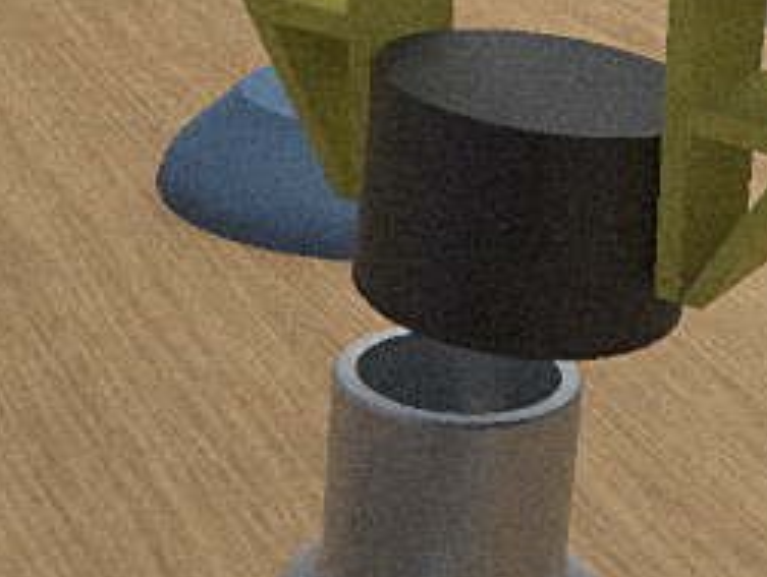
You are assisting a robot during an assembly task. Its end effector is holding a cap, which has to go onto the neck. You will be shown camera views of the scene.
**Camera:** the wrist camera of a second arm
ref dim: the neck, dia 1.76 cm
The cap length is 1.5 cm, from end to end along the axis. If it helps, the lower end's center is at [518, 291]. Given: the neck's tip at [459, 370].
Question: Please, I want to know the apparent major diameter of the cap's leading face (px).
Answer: 331 px

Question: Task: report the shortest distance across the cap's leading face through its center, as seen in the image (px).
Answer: 129 px

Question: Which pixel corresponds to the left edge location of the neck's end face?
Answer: [333, 361]

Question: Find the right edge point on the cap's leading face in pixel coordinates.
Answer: [680, 310]

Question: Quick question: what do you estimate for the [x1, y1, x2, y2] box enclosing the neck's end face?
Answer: [332, 322, 584, 425]

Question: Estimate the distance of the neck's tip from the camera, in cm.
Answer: 13.7 cm

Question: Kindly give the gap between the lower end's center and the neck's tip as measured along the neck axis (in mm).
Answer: 7.8 mm

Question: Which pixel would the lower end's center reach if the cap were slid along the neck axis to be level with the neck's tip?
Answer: [508, 396]

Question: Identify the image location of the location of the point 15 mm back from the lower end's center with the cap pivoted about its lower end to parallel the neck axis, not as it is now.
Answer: [538, 77]

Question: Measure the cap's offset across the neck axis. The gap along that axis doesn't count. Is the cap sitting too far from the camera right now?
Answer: No

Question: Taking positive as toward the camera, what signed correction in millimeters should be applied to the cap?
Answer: -3.8 mm

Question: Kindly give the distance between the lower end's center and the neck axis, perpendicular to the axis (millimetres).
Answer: 5.2 mm
